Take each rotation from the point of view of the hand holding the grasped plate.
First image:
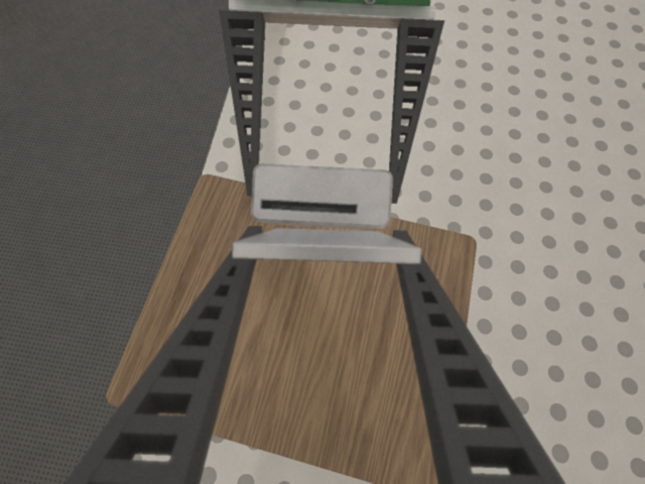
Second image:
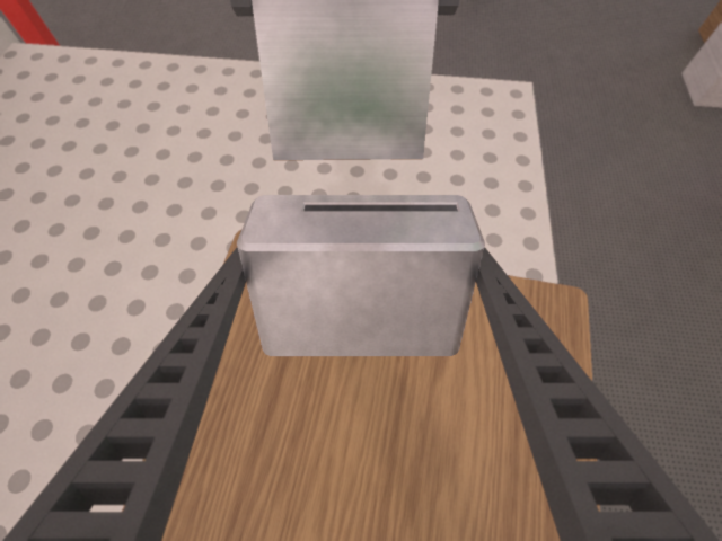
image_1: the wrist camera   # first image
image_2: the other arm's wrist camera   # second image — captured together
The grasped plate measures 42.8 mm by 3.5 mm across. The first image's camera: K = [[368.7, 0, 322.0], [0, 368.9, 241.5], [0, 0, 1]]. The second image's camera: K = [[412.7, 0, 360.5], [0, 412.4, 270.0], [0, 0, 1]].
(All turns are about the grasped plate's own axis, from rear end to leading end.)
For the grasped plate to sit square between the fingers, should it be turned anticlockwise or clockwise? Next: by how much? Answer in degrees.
0°
